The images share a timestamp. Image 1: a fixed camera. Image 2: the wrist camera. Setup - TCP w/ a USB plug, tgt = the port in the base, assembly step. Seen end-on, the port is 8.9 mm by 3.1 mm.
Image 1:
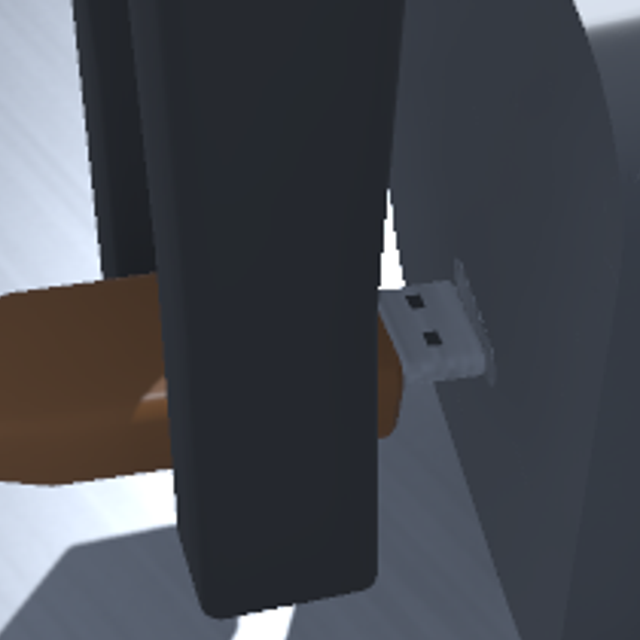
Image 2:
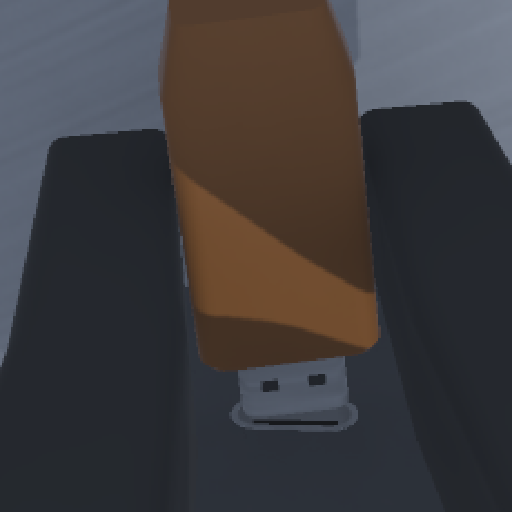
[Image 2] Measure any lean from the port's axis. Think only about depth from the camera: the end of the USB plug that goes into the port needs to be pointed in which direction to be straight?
Toward the camera
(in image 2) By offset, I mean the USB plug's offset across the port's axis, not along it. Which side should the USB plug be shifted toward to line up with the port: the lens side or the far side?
the lens side
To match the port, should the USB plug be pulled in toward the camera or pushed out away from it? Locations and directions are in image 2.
Pulled in
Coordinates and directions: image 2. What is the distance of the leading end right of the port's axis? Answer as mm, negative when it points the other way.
0.2
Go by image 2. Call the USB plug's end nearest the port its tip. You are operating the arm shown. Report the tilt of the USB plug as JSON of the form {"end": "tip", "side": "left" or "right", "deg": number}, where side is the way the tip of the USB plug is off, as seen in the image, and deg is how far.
{"end": "tip", "side": "right", "deg": 2}
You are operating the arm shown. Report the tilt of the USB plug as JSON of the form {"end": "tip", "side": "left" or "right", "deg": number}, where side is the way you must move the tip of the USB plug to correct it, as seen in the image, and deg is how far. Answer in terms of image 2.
{"end": "tip", "side": "left", "deg": 2}
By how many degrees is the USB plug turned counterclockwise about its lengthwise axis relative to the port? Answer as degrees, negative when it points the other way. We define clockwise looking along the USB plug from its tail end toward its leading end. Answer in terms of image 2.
11
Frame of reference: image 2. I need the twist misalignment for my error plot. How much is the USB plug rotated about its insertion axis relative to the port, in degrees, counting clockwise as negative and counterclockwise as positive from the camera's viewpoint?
11°
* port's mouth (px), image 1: (474, 321)
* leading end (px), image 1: (467, 326)
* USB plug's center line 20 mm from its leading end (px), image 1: (188, 366)
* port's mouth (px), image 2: (294, 414)
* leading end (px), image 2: (296, 404)
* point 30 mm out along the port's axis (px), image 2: (269, 63)
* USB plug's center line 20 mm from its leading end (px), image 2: (270, 197)
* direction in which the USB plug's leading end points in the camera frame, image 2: [0.13, 0.87, 0.47]
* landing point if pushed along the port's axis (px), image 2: (296, 409)
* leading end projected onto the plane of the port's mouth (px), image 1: (473, 325)
